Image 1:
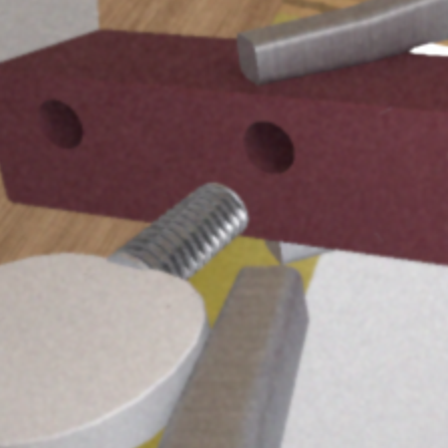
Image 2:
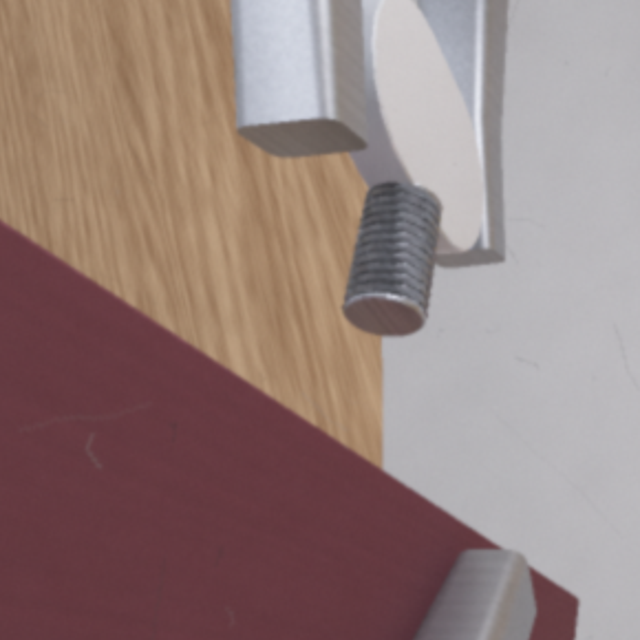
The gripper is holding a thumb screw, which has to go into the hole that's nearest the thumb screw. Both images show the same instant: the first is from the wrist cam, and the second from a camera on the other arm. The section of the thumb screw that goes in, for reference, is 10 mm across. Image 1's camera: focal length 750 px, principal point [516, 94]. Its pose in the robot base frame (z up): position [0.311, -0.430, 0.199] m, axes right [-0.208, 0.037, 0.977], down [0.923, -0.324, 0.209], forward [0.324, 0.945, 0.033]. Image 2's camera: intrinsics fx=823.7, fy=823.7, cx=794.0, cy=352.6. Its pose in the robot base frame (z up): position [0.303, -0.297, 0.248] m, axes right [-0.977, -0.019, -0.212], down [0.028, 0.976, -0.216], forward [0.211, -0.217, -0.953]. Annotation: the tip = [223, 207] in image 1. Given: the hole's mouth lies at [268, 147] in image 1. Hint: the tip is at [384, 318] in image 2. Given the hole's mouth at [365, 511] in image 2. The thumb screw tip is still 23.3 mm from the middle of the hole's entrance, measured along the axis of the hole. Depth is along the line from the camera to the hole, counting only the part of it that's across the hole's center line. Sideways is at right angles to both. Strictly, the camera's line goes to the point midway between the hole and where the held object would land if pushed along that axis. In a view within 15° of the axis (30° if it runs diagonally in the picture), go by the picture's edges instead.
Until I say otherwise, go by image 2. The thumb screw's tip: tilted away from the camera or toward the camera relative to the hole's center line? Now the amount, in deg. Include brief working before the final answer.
Tip at [384, 318]
30 mm back along its center line: [414, 145]
If it were straight, that would be at [428, 132]
The difference has a component of 15.0 px away from the camera
At about 4.1 px/mm, that's 15.0 / 4.1 = 3.7 mm
Its back end leans asin(3.7 / 30) = 7° that way, so its tip points toward the camera
Answer: toward, 7°
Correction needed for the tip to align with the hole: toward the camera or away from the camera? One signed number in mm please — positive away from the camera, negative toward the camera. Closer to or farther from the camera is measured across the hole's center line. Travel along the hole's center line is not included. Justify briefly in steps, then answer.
Image 2: tip at [384, 318], hole at [365, 511]
Image 1: tip at [223, 207], hole at [268, 147]
Let g be the gap along the axis, d the offset away from image 2's camera, and s the offset to the right in image 2
s ≈ -2.8 mm
In image 2 it looks 24.1 mm out along the axis: 0.98 g - 0.22 d = 24.1
In image 1 it looks 11.1 mm out along the axis: 0.65 g + 0.75 d - 0.1 s = 11.1
Solving: g = 23.3 mm, d = -5.8 mm
Answer: +5.8
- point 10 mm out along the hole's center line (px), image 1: [237, 170]
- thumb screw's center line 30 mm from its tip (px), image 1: [66, 336]
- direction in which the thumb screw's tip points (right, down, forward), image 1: [0.33, -0.42, 0.85]
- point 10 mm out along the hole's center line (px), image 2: [382, 434]
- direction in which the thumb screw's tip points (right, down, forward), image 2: [0.10, 0.86, -0.50]
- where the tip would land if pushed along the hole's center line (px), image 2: [341, 497]
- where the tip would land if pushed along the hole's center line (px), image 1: [298, 149]
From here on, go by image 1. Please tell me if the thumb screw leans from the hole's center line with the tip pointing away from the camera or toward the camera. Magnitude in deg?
toward, 7°
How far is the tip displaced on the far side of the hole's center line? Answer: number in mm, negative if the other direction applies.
-5.3
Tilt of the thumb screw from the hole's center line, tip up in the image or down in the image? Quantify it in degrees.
up, 2°
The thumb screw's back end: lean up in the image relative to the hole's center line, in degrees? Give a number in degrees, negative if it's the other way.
-2
